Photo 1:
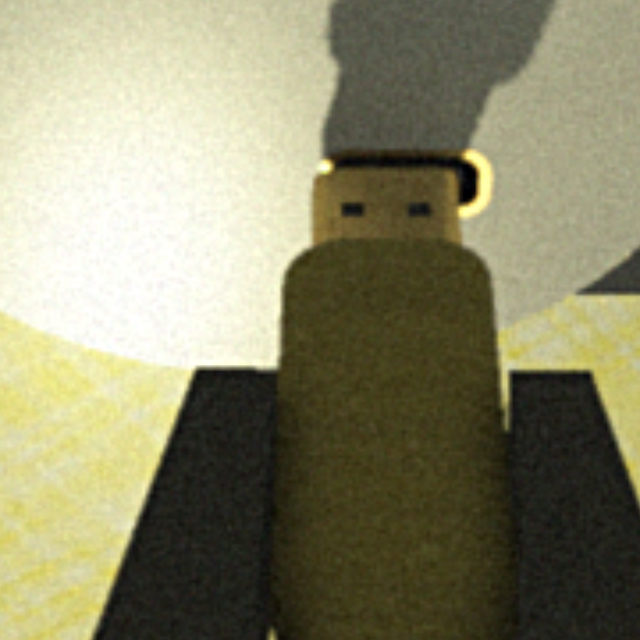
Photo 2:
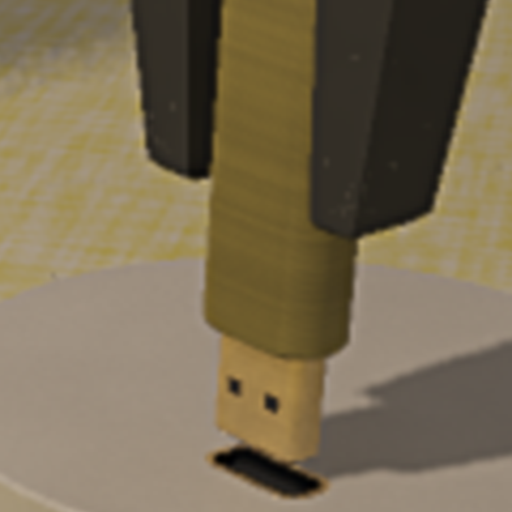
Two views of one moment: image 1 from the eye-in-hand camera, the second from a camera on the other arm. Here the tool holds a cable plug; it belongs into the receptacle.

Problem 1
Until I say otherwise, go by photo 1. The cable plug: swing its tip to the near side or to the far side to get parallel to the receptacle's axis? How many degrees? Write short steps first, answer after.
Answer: If it were straight, the cable plug would be seen about 38° from end-on
It's seen about 38° from end-on
Its back end leans 38 - 38 = 0°
Answer: 0°
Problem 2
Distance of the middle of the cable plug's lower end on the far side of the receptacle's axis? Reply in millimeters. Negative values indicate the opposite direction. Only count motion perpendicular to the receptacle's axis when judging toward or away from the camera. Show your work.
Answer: Photo 1: tip at [385, 190], receptacle at [405, 182]
Photo 2: tip at [265, 439], receptacle at [267, 471]
Let g be the gap along the axis, d the offset away from photo 1's camera, and s the offset to the right in photo 1
s ≈ -1.5 mm
In photo 1 it looks 0.6 mm out along the axis: 0.61 g + 0.79 d + 0.01 s = 0.6
In photo 2 it looks 3.0 mm out along the axis: 0.91 g - 0.31 d - 0.28 s = 3.0
Solving: g = 2.5 mm, d = -1.1 mm
Answer: -1.1
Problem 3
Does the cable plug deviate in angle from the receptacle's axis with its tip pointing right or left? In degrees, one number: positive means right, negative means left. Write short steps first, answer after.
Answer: Tip at [385, 190]
30 mm back along its center line: [391, 484]
If it were straight, that would be at [381, 483]
The difference has a component of 9.5 px right
At about 15.89 px/mm, that's 9.5 / 15.89 = 0.6 mm
Its back end leans asin(0.6 / 30) = 1° that way, so its tip points left
Answer: -1
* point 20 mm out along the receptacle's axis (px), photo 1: [405, 361]
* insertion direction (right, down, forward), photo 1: [0.02, -0.57, 0.82]
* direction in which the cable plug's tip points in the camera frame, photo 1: [0.00, -0.57, 0.82]
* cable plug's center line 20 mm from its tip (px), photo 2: [282, 236]
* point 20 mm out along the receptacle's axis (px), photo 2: [281, 268]
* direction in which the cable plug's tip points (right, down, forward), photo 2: [-0.07, 0.86, 0.50]
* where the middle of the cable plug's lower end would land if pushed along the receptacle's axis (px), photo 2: [264, 463]
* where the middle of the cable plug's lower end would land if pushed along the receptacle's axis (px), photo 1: [385, 170]
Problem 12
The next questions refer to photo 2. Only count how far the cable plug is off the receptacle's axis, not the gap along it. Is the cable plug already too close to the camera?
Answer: No
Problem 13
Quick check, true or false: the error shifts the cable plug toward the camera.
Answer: False
